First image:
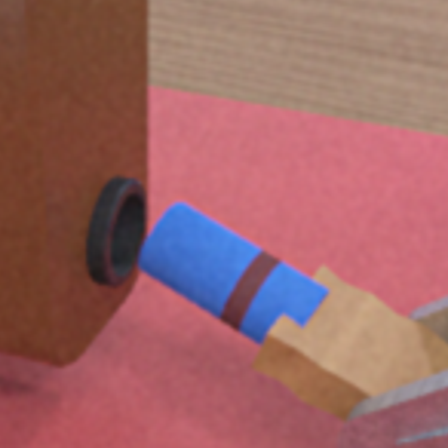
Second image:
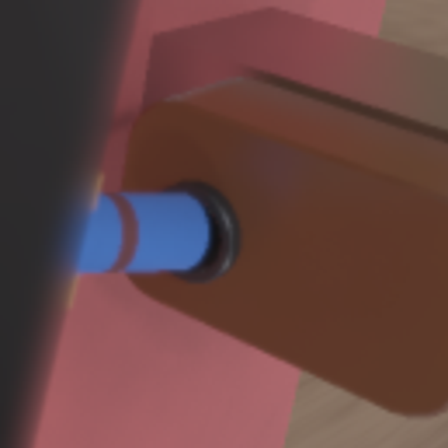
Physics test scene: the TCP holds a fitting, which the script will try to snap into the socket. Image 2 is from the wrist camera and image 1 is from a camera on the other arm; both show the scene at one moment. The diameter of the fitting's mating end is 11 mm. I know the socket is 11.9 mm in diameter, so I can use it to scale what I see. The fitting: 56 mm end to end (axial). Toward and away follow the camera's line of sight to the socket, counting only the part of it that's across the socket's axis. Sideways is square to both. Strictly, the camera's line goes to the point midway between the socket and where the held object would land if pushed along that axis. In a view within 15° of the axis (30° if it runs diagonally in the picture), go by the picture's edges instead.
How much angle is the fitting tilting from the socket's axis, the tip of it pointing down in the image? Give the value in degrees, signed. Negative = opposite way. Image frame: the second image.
18
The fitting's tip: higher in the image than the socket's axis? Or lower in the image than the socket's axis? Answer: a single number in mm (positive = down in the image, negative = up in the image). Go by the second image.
-0.7
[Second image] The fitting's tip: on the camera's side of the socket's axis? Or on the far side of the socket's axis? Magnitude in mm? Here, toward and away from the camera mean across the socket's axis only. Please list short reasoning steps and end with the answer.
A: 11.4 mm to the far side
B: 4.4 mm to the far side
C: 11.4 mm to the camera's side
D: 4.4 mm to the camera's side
The second image: tip at (184, 231), socket at (187, 234)
The first image: tip at (160, 235), socket at (128, 233)
Let g be the gap along the axis, d the offset away from the second image's camera, and s the offset downward in the second image
s ≈ -0.7 mm
In the second image it looks 0.2 mm out along the axis: 0.6 g + 0.8 d = 0.2
In the first image it looks 4.3 mm out along the axis: 0.94 g + 0.34 d + 0.1 s = 4.3
Solving: g = 6.3 mm, d = -4.4 mm
So: D
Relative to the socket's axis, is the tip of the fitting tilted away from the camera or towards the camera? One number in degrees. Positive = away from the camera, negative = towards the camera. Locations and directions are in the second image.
-9
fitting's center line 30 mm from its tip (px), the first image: (352, 353)
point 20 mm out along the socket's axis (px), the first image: (263, 260)
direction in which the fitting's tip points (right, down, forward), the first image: [-0.84, -0.50, 0.23]
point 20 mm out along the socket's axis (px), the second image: (111, 272)
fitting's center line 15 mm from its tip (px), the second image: (104, 232)
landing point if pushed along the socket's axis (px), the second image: (206, 220)
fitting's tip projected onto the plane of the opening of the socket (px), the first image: (118, 227)
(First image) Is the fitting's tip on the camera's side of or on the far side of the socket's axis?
camera's side
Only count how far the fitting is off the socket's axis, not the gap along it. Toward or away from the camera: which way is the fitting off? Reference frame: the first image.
Toward the camera
